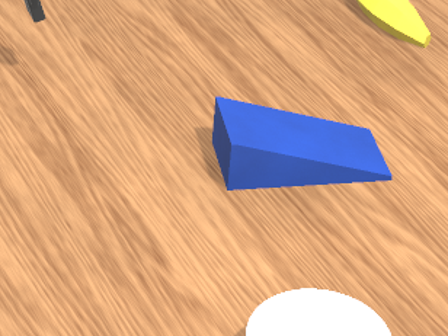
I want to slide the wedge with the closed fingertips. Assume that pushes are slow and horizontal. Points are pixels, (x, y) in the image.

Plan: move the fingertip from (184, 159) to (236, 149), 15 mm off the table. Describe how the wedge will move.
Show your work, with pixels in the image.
In the image, it goes mostly right.
The center of mass is at (280, 146). Projected to the push's height, it's at (280, 141).
The push's line passes through the center of mass.
Pushing right, through the center of mass, slides it with almost no turn.
Answer: It slides along with almost no turn.
